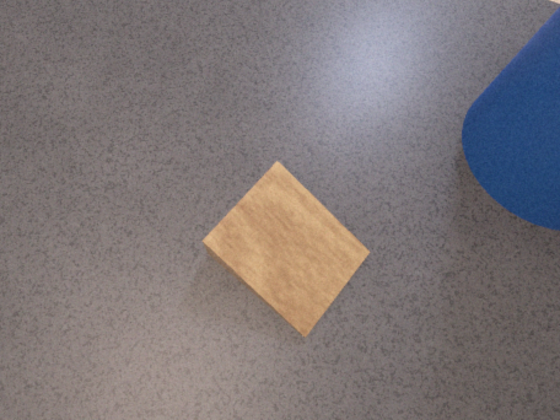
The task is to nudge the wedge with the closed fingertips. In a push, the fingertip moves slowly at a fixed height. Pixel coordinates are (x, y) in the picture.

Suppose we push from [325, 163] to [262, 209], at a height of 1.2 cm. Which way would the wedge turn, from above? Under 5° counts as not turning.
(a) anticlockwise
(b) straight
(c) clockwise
a
